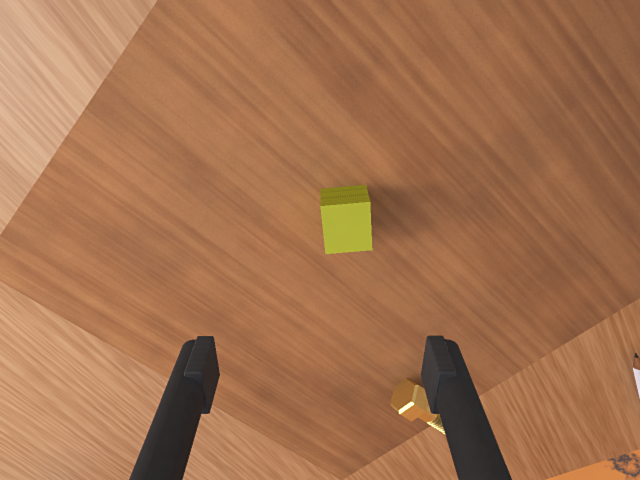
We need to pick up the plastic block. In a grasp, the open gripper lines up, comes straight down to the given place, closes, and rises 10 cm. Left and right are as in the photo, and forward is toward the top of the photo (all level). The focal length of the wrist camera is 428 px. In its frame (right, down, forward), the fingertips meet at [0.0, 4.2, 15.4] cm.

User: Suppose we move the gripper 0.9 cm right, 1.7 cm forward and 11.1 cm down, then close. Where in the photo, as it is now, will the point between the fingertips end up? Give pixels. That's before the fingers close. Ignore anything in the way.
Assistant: [336, 191]

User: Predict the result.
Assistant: It's held firmly, and lifts cleanly.
